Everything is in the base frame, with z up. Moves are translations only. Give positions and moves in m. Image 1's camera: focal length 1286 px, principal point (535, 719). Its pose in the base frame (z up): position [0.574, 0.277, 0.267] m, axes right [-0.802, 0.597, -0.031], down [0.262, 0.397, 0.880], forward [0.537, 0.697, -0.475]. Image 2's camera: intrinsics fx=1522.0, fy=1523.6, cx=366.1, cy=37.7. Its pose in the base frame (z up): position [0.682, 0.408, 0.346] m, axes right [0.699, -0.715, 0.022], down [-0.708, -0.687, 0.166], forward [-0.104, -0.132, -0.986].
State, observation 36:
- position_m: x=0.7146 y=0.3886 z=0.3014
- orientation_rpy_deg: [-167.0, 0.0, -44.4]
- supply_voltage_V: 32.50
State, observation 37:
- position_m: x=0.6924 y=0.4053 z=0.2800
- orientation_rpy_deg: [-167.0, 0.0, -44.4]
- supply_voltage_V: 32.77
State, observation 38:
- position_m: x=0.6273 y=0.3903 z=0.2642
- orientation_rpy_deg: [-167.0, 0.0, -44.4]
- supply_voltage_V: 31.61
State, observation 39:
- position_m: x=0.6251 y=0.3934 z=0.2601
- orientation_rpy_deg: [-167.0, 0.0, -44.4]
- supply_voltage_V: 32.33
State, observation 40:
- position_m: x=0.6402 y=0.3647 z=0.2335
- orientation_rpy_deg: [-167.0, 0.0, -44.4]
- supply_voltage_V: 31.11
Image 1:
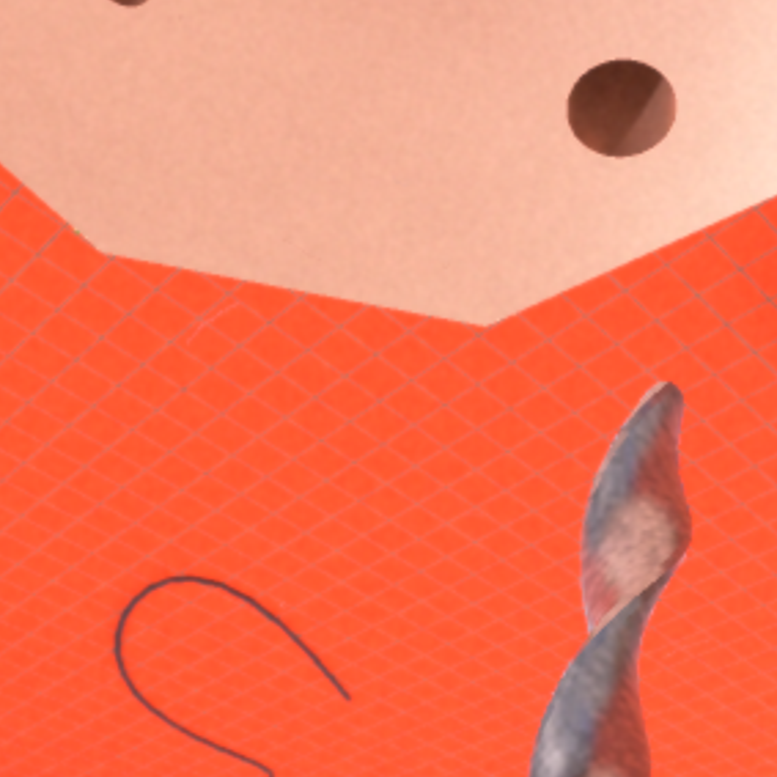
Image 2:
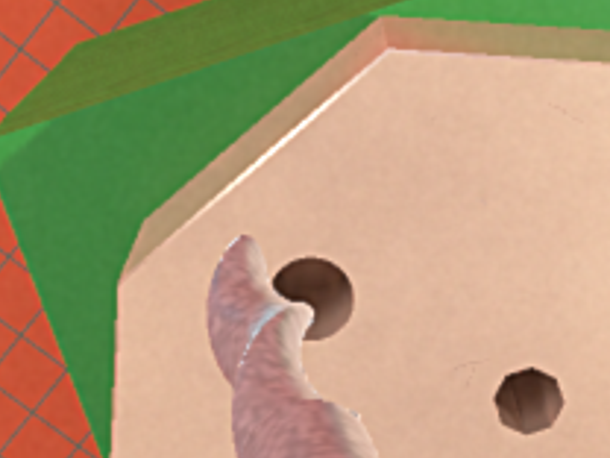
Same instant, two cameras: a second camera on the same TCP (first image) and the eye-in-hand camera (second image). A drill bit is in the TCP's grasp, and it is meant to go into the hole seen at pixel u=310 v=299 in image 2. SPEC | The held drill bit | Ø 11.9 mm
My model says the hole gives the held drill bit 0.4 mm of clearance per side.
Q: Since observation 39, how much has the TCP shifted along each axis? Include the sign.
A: x=0.0151 y=-0.0287 z=-0.0266

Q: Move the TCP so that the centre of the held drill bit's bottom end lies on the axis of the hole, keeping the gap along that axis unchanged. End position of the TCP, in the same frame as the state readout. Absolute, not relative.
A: x=0.6354 y=0.3498 z=0.2335
